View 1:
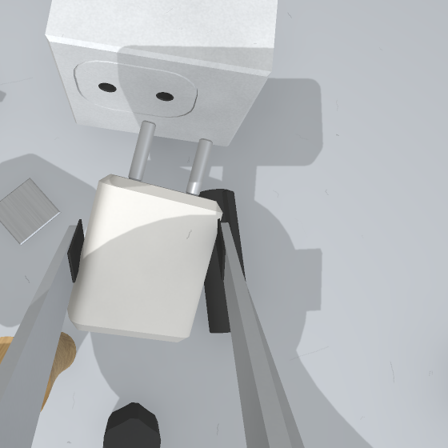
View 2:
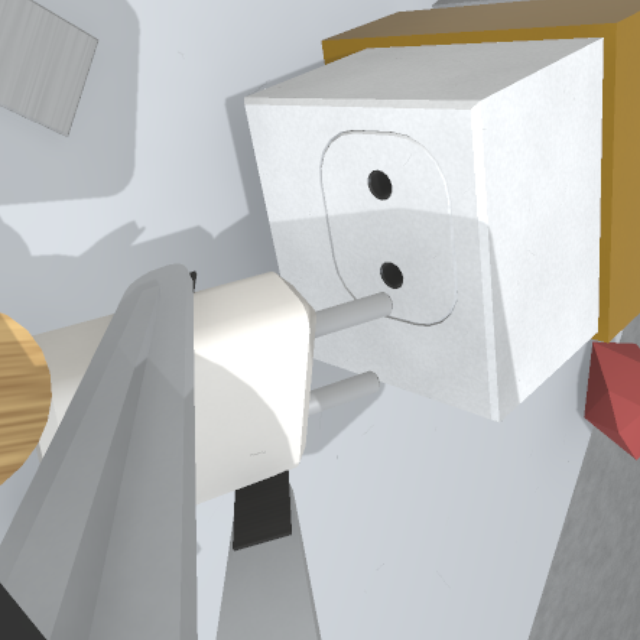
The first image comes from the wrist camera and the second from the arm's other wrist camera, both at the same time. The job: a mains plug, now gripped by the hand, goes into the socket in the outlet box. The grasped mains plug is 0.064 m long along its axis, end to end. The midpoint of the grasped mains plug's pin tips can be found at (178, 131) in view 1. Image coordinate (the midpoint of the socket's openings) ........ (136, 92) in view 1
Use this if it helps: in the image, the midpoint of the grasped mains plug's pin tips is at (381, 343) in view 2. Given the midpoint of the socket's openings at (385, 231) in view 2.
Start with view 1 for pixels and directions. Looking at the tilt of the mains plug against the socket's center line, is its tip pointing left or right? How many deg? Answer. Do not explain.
right, 6°
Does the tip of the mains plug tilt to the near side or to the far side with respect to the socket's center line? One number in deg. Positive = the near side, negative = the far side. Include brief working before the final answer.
If it were straight, the mains plug would be seen about 67° from end-on
It's seen about 83° from end-on
Its rear end leans 83 - 67 = 16° to the far side, so its tip points to the near side
So: 16
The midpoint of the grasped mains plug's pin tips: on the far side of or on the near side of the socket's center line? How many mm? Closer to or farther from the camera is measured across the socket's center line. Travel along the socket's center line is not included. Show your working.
View 1: tip at (178, 131), socket at (136, 92)
View 2: tip at (381, 343), socket at (385, 231)
Let g be the gap along the axis, d the offset away from view 1's camera, and s the offset to the right in view 1
s ≈ 15.0 mm
In view 1 it looks 8.9 mm out along the axis: 0.89 g + 0.46 d - 0.03 s = 8.9
In view 2 it looks 17.4 mm across the axis (down is positive): -0.53 d + 0.85 s = 17.4
Solving: g = 15.0 mm, d = -8.8 mm
So: near side, 8.8 mm
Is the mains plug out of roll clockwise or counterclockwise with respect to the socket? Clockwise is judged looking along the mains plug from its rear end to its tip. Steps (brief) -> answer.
Across its tip, its midline runs from (142, 120) to (212, 141)
Matched to the socket, that would run from (141, 121) to (215, 141)
So it's rolled about 16° clockwise
So: clockwise
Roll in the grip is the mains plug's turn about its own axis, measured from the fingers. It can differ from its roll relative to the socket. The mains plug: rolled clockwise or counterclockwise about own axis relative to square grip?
clockwise
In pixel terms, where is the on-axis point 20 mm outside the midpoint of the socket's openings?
(127, 149)
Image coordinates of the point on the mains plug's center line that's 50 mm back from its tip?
(138, 287)
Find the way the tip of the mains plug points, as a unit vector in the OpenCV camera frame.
[0.25, -0.96, -0.08]
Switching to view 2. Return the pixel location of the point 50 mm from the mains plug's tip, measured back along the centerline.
(125, 426)
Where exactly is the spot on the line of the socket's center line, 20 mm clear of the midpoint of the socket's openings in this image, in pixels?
(316, 273)
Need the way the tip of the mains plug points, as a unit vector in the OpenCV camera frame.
[0.89, -0.28, 0.35]
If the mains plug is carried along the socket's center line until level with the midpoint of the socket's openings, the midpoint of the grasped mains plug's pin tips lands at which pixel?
(429, 308)
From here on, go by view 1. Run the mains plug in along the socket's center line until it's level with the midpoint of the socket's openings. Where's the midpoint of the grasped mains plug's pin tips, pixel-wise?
(184, 86)
